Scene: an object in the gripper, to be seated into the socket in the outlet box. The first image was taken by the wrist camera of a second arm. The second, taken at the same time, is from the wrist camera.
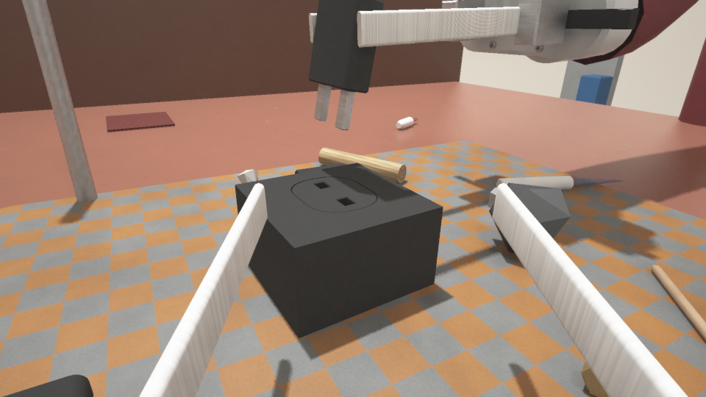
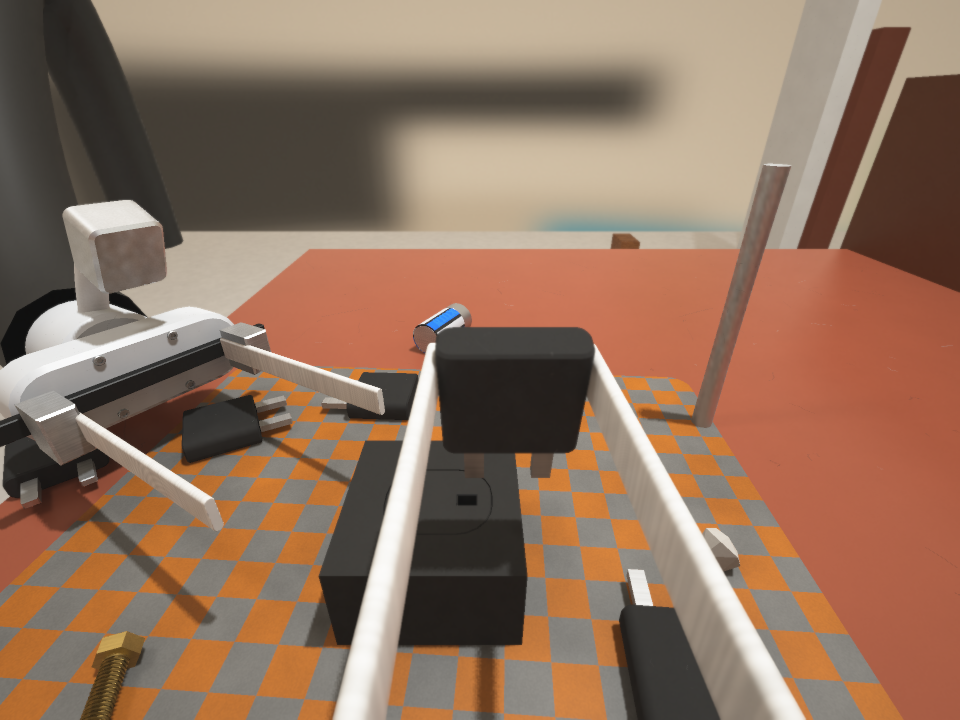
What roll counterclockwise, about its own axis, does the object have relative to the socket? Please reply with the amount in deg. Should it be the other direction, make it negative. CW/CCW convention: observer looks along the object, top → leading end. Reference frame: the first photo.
0
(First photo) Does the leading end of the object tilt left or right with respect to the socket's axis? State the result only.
left
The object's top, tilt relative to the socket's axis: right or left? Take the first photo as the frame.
right
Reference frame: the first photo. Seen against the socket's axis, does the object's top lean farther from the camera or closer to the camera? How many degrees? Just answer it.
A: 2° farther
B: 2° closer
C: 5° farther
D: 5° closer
C
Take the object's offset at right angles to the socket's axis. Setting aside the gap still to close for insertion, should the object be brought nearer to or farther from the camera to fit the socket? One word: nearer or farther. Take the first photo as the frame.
nearer
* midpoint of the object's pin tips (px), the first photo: [330, 124]
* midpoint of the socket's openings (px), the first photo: [333, 192]
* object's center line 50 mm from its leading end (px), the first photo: [347, 15]
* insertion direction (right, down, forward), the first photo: [-0.02, 0.92, 0.40]
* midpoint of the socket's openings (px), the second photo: [438, 499]
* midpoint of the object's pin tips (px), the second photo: [507, 473]
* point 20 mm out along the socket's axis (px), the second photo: [436, 460]
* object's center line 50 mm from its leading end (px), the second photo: [513, 359]
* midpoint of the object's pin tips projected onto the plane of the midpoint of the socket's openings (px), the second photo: [505, 525]
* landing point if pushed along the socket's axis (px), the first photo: [330, 172]
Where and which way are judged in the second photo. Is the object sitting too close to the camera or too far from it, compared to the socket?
Too close
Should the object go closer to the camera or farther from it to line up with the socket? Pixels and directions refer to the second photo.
Farther
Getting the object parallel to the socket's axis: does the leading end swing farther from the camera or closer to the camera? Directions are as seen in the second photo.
closer
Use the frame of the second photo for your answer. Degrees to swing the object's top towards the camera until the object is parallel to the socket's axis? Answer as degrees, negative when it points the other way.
-10
